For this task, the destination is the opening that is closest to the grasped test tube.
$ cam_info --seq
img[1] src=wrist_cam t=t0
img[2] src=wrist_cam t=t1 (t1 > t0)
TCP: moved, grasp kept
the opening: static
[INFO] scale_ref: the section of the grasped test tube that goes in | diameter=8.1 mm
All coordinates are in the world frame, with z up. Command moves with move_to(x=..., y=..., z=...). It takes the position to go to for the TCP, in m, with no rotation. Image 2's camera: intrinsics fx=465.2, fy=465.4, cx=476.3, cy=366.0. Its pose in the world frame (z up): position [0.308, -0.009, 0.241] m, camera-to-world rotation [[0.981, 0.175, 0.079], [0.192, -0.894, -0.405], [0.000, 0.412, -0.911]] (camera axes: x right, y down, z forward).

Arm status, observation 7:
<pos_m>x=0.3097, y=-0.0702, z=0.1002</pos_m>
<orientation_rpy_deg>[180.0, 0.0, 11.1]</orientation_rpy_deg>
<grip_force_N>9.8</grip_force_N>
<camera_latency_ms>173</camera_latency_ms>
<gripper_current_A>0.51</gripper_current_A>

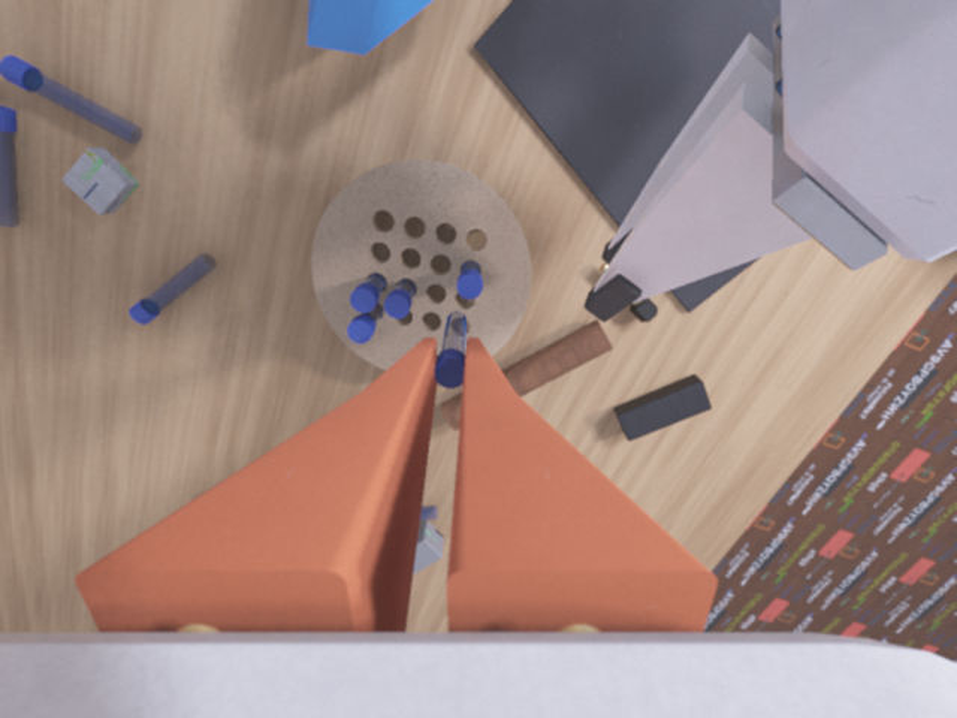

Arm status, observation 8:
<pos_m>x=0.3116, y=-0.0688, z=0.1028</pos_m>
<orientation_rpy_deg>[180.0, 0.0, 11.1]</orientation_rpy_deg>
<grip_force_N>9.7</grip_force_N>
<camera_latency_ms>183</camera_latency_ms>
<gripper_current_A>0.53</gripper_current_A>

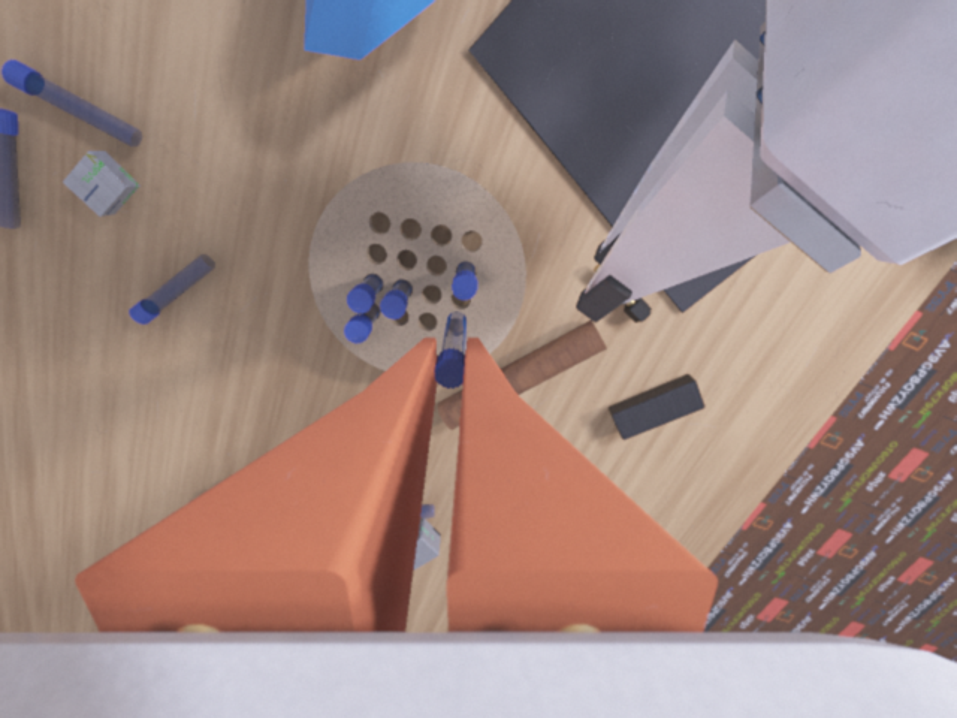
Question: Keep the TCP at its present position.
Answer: move_to(x=0.3116, y=-0.0688, z=0.1028)
